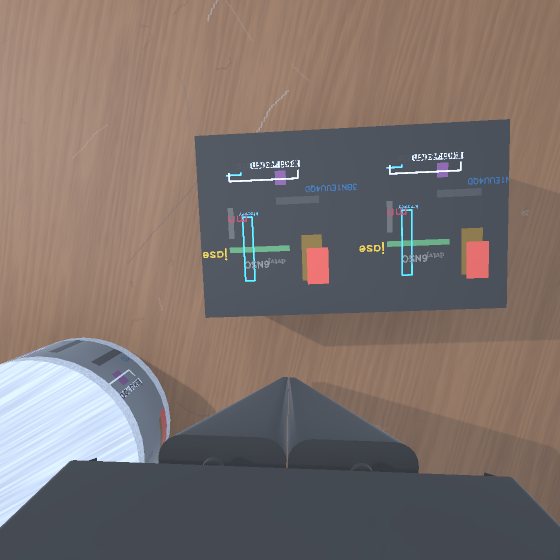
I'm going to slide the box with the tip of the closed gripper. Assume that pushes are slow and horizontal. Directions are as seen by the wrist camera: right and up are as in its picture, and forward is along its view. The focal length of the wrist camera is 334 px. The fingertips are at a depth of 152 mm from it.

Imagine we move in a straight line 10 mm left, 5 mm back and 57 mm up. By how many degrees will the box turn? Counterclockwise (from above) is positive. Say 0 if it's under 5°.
-22

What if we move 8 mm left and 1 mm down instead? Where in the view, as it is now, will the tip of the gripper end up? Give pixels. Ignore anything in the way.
(271, 391)
